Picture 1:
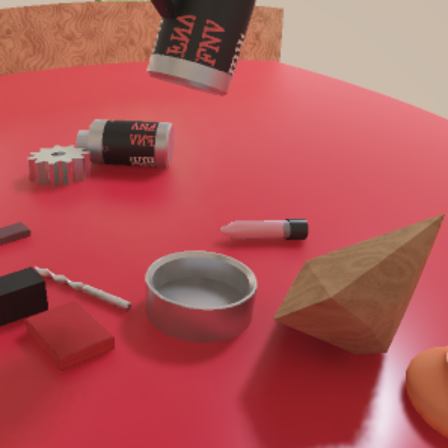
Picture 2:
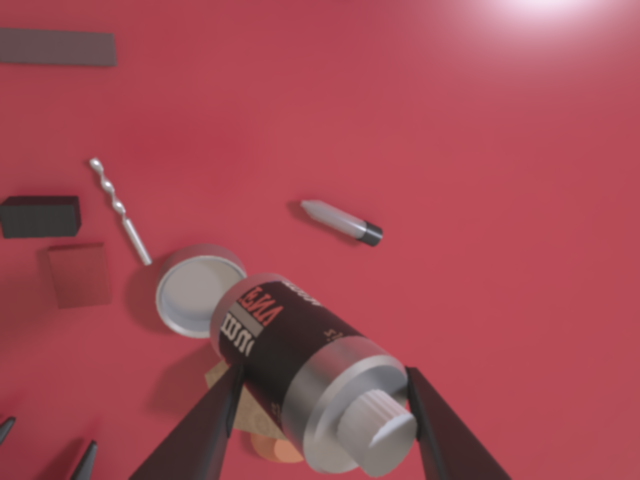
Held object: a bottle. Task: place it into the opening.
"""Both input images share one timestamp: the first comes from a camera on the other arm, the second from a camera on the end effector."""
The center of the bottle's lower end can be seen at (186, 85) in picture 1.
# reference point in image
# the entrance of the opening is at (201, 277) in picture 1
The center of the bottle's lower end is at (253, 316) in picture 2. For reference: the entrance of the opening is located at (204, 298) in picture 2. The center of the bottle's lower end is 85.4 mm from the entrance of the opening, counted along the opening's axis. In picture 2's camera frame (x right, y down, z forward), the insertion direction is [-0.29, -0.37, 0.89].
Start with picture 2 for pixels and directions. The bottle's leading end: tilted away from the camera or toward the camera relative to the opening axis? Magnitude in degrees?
toward, 2°
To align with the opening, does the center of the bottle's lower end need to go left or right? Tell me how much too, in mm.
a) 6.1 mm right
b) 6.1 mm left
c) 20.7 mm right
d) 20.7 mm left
d
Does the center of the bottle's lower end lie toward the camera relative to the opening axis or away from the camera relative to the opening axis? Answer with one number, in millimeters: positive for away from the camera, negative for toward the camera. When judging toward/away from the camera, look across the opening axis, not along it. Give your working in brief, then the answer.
Picture 2: leading end at (253, 316), opening at (204, 298)
Picture 1: leading end at (186, 85), opening at (201, 277)
Let g be the gap along the axis, d the offset away from picture 2's camera, and s the offset to the right in picture 2
s ≈ 20.7 mm
In picture 2 it looks 10.4 mm out along the axis: 0.48 g + 0.87 d - 0.07 s = 10.4
In picture 1 it looks 92.5 mm out along the axis: 0.86 g - 0.33 d + 0.39 s = 92.5
Solving: g = 85.3 mm, d = -33.5 mm
Final answer: -33.5
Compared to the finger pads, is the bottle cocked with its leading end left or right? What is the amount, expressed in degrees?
left, 36°
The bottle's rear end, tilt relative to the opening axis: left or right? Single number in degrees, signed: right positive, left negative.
19
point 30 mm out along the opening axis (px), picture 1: (205, 221)
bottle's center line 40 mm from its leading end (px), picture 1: (208, 10)
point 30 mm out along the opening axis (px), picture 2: (208, 325)
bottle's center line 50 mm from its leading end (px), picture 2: (325, 384)
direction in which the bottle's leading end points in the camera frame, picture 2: [-0.58, -0.31, 0.75]
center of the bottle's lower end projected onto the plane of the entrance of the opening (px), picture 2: (229, 239)
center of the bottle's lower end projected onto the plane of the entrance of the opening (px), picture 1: (180, 240)
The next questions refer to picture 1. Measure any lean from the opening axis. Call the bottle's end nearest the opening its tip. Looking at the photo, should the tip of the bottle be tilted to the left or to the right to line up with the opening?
To the right.
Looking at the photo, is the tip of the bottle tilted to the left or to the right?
To the left.
